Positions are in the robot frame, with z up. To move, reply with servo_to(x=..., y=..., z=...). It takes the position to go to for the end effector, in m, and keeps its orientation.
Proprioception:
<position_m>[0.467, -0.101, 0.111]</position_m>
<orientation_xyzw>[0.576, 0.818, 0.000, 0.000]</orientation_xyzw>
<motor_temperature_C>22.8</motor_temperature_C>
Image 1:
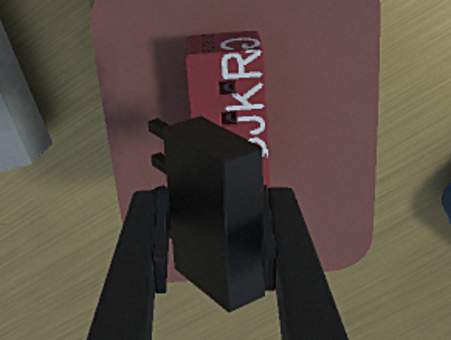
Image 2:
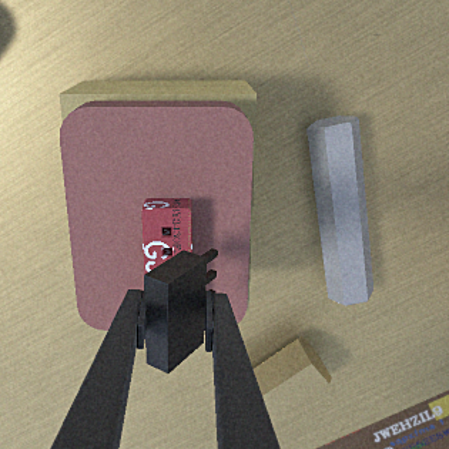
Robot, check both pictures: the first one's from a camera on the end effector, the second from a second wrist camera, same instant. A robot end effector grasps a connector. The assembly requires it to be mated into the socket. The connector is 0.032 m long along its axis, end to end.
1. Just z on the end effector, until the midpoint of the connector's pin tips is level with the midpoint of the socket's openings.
servo_to(x=0.467, y=-0.101, z=0.094)
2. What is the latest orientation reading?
[0.576, 0.818, 0.000, 0.000]
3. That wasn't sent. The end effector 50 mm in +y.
servo_to(x=0.467, y=-0.051, z=0.111)
